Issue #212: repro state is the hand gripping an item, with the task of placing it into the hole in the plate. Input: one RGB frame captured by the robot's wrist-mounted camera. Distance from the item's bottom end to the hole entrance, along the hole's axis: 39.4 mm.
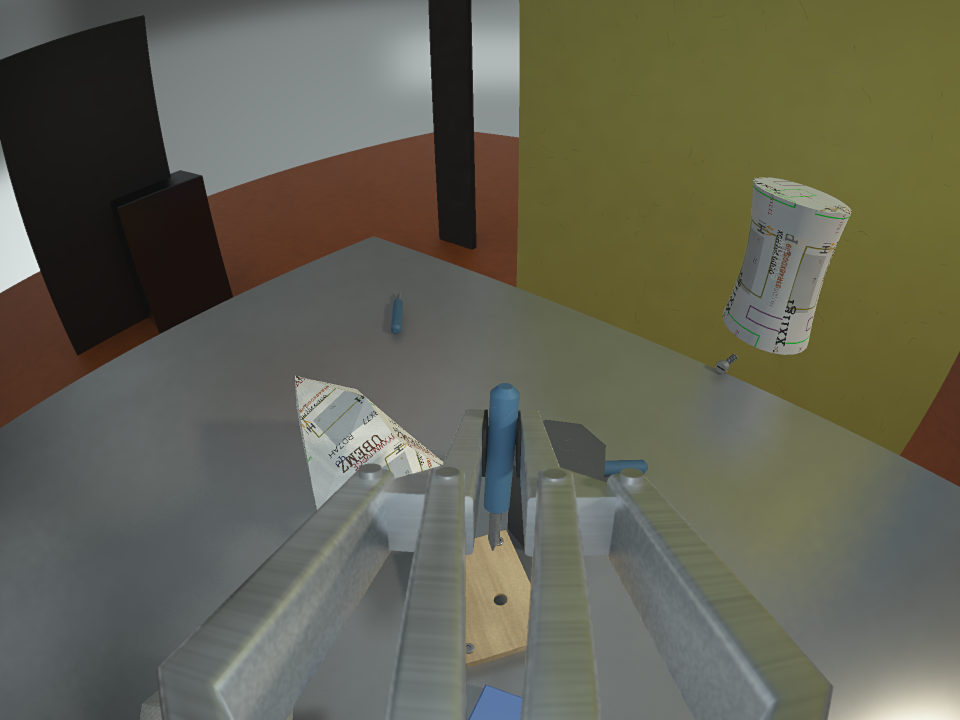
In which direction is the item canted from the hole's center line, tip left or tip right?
left

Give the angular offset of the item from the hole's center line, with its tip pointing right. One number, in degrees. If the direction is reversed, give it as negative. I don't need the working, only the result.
-3

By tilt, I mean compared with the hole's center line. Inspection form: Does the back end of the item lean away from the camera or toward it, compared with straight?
The back end leans 13° away from the camera.

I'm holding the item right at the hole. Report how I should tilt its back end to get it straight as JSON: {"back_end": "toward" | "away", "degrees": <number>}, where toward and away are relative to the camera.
{"back_end": "toward", "degrees": 13}

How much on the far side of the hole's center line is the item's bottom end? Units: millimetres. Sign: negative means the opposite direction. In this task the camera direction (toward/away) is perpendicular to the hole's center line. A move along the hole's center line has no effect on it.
0

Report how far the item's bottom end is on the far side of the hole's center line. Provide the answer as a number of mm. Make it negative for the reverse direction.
0

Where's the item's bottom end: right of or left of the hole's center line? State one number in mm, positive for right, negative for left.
-3

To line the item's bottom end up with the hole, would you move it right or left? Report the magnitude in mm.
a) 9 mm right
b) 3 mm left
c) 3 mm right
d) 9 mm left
c
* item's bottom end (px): (492, 550)
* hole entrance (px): (500, 599)
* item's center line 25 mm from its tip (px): (497, 493)
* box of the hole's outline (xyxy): [493, 593, 507, 605]
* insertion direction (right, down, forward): [0.02, 0.81, 0.59]
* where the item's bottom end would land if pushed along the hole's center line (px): (492, 599)
